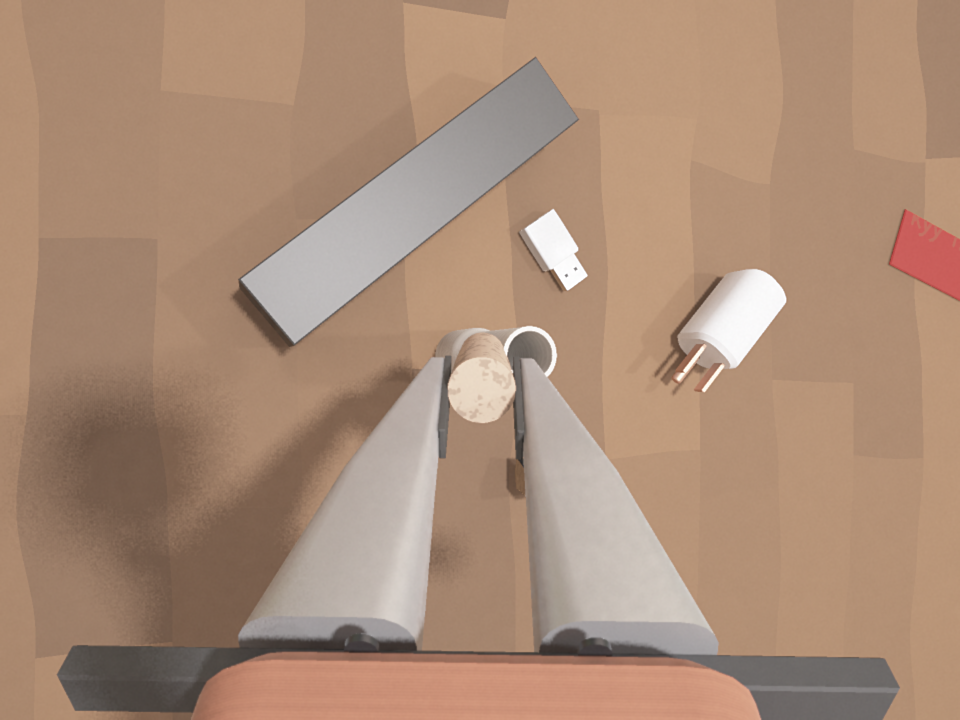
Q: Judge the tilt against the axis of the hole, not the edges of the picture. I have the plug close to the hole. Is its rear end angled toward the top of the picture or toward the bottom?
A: Bottom
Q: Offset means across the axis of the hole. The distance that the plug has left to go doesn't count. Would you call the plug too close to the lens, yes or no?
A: Yes
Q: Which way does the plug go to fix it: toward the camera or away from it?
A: Away from the camera, 18.9 mm.
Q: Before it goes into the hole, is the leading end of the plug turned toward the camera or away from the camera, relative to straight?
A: away
